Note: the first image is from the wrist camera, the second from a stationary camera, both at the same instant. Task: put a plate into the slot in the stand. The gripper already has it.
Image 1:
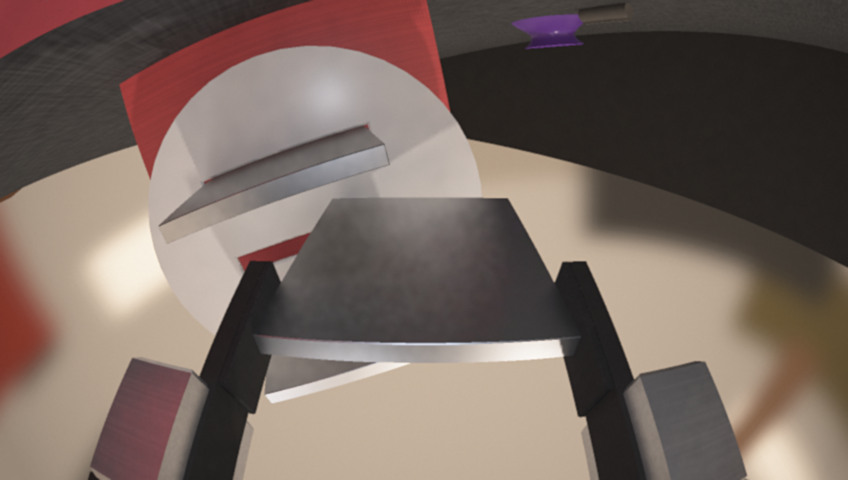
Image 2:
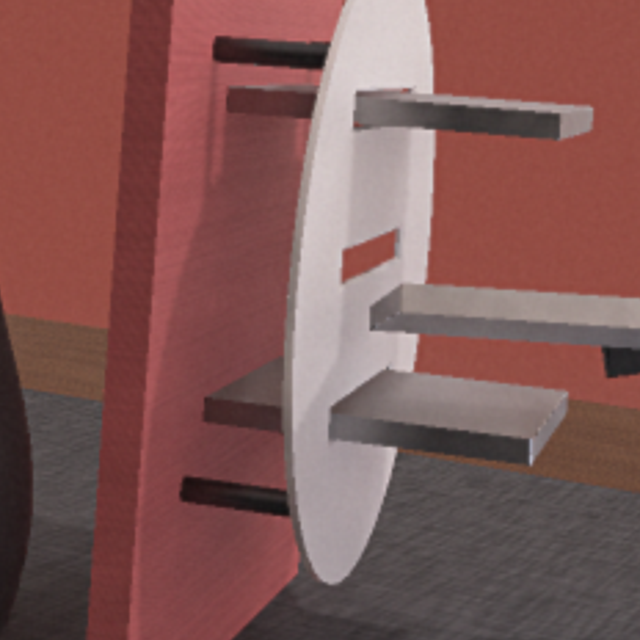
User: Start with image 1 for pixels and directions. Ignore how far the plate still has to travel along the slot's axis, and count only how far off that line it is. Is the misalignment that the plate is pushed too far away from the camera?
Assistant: No
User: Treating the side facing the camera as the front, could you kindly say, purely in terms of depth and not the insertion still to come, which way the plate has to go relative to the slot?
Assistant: Toward the back
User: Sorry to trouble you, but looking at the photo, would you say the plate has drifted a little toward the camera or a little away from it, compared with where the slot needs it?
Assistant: toward
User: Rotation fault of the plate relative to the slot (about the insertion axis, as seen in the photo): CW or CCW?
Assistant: CW
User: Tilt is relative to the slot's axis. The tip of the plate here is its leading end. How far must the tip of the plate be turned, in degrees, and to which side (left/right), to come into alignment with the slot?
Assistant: 16.3 degrees, left
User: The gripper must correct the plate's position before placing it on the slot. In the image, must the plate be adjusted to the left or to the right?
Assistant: To the left
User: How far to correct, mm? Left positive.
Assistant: 38.2 mm
